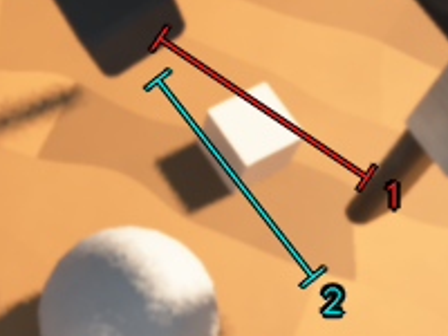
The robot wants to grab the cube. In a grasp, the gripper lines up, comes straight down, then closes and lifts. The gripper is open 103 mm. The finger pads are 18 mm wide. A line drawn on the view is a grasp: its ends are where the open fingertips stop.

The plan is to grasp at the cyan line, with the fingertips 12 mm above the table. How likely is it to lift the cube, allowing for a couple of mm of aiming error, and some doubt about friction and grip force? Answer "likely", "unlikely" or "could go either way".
likely
